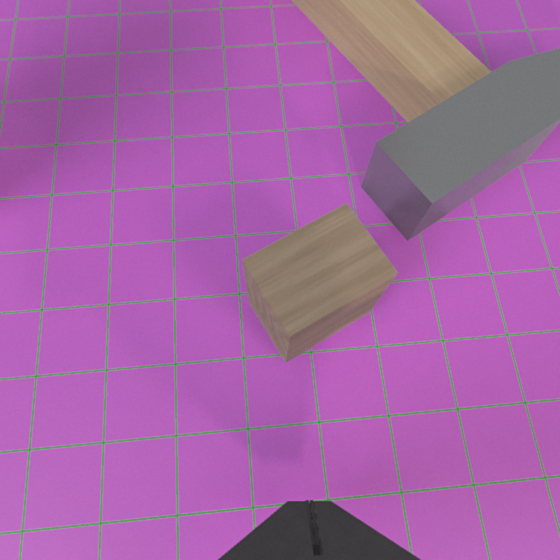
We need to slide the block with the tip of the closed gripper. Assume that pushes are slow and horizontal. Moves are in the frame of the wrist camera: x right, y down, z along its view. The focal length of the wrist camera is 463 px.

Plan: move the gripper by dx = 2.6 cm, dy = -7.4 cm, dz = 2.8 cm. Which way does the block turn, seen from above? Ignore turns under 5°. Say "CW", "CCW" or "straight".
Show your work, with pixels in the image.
The push goes from (308, 525) to (382, 251).
In the image, it goes mostly up.
The center of mass is at (313, 289).
The push's line passes right of the center of mass.
Pushing up, right of the center of mass, turns it counterclockwise.
Answer: CCW
